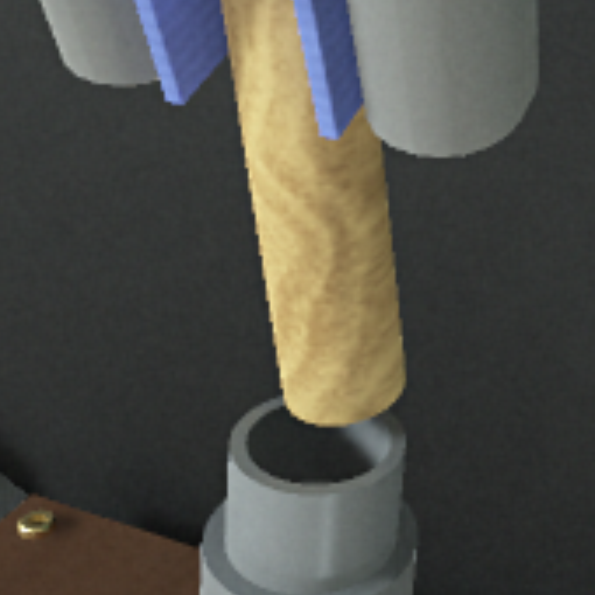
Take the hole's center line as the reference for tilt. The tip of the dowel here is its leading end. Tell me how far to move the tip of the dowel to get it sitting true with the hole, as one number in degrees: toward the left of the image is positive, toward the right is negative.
10°
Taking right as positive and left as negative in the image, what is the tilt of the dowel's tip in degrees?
10°
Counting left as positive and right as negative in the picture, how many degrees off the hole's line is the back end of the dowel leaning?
10°
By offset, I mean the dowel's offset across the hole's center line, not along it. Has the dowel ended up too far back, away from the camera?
Yes
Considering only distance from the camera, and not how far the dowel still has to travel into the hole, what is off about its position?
It is too far from the camera
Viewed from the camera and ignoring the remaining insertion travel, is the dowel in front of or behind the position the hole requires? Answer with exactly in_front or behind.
behind
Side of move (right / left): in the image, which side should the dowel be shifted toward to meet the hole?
Left
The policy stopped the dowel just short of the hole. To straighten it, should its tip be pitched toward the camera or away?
Its tip should be pitched toward the camera.
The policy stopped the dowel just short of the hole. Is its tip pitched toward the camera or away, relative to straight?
Its tip is pitched away from the camera.
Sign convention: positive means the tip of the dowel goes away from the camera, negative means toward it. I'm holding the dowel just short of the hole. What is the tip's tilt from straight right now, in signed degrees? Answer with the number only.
6
